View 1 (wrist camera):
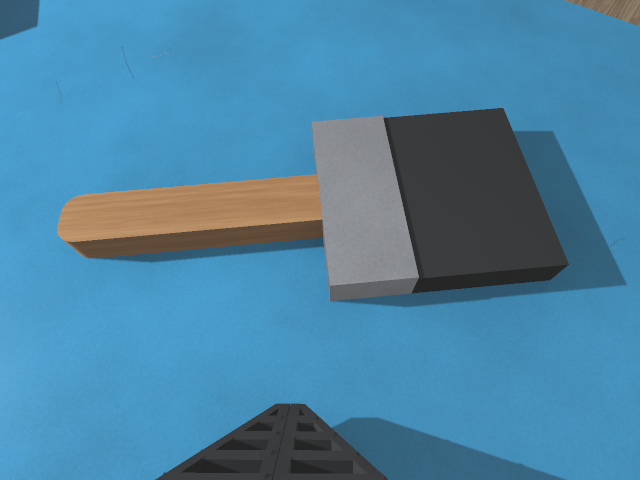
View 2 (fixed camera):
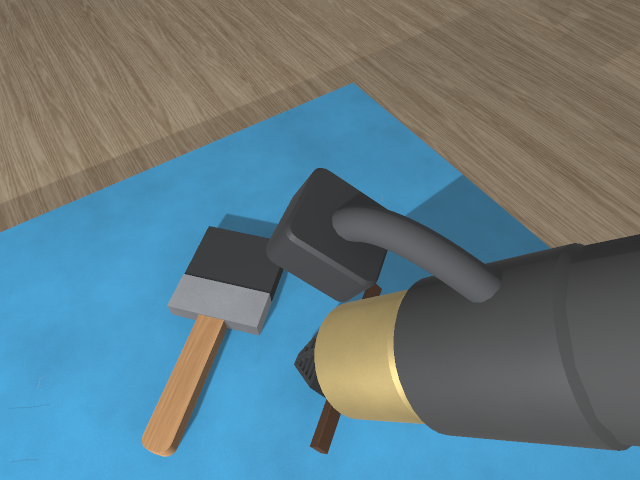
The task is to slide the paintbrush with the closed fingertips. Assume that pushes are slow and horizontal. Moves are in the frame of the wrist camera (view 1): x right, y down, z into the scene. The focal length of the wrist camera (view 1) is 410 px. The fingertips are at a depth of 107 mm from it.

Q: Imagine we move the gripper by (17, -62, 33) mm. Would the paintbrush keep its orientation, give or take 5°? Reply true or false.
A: true
